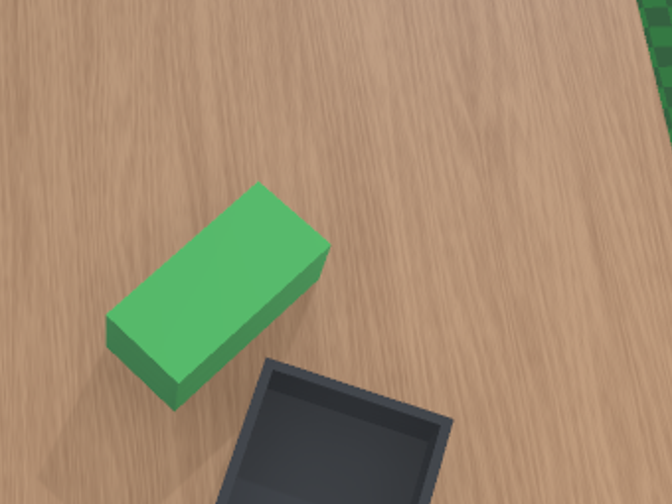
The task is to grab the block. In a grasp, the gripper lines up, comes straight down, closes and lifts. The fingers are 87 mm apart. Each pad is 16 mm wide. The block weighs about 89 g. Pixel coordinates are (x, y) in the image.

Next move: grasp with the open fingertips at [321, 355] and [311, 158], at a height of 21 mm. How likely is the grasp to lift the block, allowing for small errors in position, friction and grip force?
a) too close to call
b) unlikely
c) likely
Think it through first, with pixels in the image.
Way in: clear.
The fingers overlap it by 10 mm from their tips.
They meet a corner or a slope.
That's too steep for friction to hold.
Answer: b
